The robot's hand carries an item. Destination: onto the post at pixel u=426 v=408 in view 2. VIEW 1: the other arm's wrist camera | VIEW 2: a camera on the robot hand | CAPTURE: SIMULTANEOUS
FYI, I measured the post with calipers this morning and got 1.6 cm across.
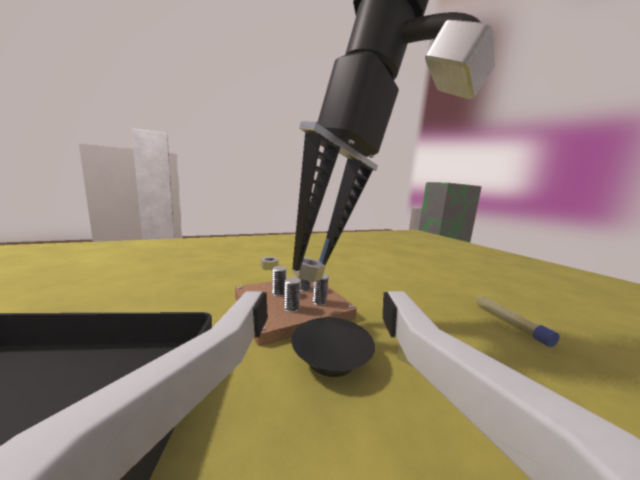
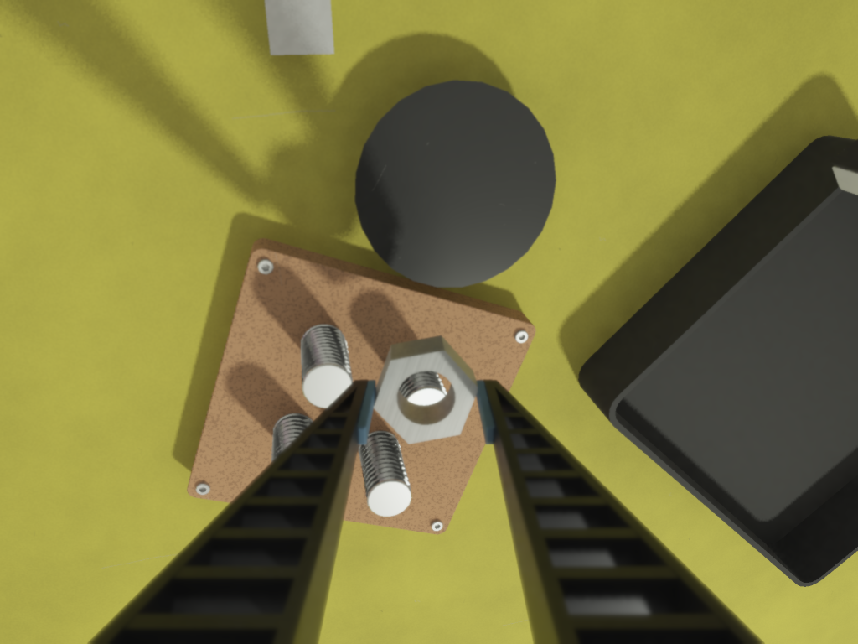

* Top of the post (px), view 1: [292, 280]
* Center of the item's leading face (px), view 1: [306, 275]
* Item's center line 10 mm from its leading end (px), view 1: [309, 265]
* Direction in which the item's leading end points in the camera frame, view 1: [-0.26, 0.95, 0.17]
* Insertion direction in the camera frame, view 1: [-0.07, 0.97, 0.21]
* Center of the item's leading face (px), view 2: [424, 379]
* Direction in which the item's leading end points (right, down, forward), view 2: [-0.04, -0.29, 0.96]
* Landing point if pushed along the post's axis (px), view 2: [418, 365]
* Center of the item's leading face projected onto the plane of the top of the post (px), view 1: [306, 284]

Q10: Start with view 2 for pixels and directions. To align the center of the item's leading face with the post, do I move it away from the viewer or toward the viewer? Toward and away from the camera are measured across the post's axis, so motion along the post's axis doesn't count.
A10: Away

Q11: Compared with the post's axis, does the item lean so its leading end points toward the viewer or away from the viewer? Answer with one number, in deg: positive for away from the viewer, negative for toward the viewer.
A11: 10

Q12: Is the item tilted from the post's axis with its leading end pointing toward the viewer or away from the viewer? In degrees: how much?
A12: Away, 10 deg

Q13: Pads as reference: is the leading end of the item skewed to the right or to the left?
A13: Left

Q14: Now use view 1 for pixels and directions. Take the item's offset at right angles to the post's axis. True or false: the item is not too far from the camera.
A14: True

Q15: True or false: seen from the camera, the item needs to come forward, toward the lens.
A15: False

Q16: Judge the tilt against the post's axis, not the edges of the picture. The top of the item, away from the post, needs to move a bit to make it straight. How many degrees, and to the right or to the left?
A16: 11° to the left

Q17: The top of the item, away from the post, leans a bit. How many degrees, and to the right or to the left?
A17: 11° to the right
